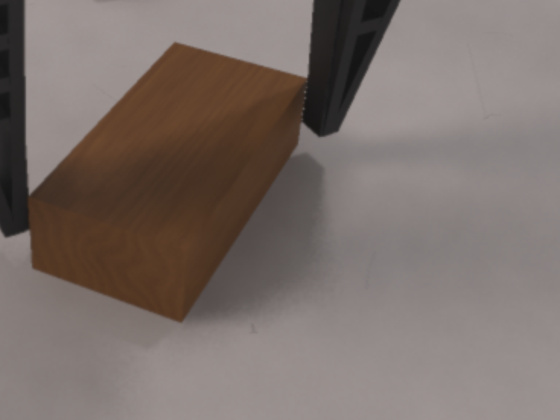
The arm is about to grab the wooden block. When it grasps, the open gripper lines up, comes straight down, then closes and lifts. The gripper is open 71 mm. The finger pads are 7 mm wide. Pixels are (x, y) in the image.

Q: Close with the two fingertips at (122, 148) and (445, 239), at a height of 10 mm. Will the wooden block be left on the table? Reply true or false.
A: true
